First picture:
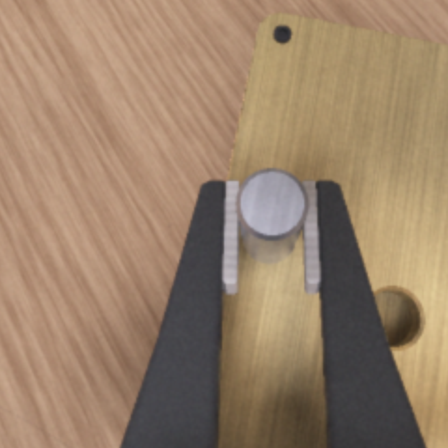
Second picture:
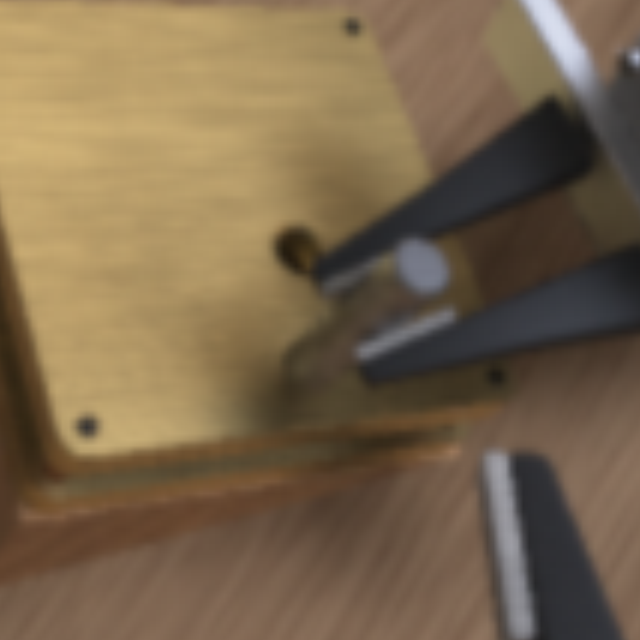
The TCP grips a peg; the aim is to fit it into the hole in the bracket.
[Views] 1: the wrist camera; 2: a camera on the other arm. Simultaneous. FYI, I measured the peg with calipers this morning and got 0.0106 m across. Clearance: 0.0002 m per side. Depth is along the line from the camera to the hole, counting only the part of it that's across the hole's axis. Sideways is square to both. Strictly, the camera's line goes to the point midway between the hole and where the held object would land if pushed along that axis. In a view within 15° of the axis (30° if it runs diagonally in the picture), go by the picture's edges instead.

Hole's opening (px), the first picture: [394, 318]
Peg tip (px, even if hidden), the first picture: [269, 236]
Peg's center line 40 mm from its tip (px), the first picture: [272, 203]
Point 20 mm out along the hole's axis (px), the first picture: [420, 315]
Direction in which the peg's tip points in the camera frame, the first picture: [0.00, 0.28, 0.96]
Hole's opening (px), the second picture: [300, 250]
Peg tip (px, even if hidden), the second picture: [306, 368]
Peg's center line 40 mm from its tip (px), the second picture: [421, 267]
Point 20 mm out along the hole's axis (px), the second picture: [346, 194]
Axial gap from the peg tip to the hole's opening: 4 mm
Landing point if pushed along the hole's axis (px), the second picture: [297, 377]
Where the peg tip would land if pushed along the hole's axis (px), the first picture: [268, 239]
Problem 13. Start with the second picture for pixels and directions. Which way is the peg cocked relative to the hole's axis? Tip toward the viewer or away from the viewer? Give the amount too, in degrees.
Away, 1°
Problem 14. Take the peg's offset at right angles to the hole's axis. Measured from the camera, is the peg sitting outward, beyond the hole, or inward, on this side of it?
Inward
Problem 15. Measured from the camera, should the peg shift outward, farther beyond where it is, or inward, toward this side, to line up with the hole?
Outward
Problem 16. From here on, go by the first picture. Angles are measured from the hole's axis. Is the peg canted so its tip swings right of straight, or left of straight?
Right
